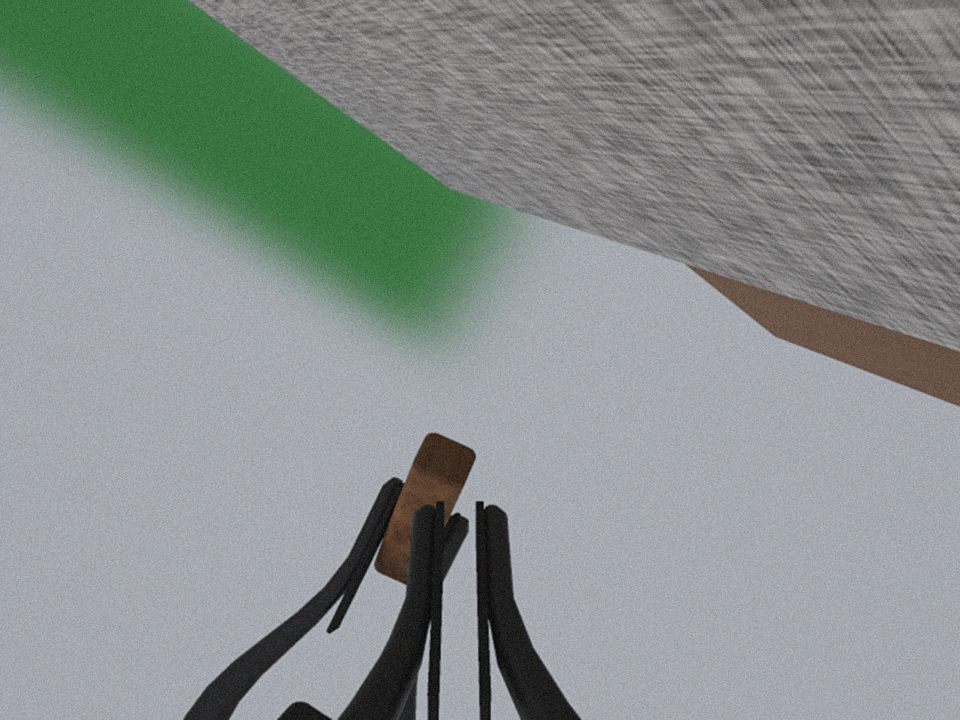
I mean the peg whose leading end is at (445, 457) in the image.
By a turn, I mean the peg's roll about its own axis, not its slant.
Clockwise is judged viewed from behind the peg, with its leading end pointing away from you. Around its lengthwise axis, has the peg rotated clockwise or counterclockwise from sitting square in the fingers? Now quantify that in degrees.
12° clockwise
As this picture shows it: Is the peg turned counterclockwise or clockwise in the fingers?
Counterclockwise
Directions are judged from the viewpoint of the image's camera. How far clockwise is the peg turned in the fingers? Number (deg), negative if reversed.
-12
